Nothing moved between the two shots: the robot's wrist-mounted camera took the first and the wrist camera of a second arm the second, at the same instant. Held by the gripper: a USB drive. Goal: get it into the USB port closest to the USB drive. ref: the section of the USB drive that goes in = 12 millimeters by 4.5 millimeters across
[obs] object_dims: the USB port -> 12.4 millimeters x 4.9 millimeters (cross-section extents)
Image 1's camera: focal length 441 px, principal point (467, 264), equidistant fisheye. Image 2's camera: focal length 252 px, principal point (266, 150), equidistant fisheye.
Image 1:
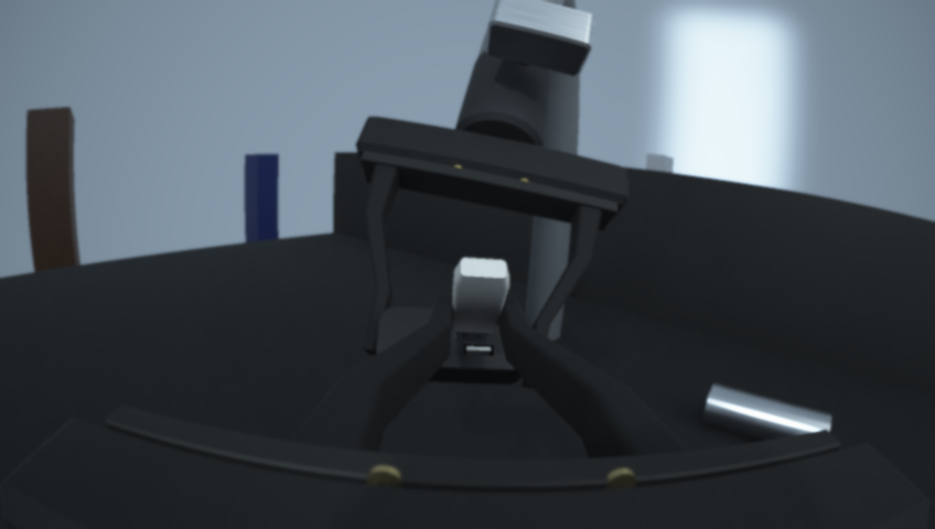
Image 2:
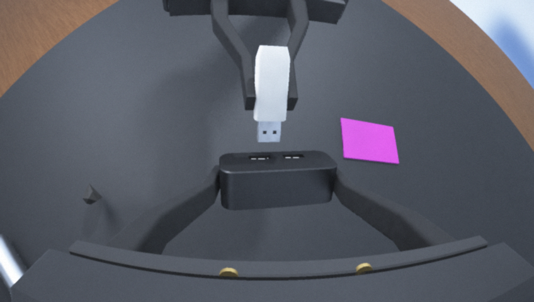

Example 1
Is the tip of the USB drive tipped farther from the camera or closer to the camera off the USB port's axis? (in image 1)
closer

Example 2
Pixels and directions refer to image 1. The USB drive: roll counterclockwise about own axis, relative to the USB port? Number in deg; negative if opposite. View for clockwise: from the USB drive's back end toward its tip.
-1

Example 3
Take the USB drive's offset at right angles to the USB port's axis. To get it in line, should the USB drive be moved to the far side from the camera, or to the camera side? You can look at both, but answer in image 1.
To the camera side, 1.0 mm.

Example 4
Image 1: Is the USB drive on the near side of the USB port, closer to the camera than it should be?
No

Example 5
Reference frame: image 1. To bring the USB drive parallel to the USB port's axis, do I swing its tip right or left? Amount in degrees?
left, 1°
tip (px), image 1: (470, 336)
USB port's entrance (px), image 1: (478, 350)
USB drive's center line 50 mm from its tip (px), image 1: (483, 268)
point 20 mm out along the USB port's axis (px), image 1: (483, 332)
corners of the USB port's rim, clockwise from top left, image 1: (463, 343), (494, 344), (494, 356), (463, 355)
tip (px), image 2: (268, 140)
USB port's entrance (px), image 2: (259, 157)
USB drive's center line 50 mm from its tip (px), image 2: (273, 46)
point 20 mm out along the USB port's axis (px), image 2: (260, 122)
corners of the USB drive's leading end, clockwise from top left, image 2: (256, 139), (278, 139), (280, 142), (257, 142)
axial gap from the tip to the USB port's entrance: 10.1 mm
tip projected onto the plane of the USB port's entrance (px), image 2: (267, 158)
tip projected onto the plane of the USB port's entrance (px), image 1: (468, 345)

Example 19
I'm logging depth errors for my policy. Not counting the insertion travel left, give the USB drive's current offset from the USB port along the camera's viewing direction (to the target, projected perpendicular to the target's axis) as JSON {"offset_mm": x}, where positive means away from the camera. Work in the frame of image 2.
{"offset_mm": -1.1}

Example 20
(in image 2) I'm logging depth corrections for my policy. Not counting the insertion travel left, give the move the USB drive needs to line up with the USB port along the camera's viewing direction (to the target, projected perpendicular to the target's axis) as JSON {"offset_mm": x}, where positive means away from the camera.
{"offset_mm": 1.1}

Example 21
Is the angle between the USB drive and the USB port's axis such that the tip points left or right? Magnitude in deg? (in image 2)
left, 1°
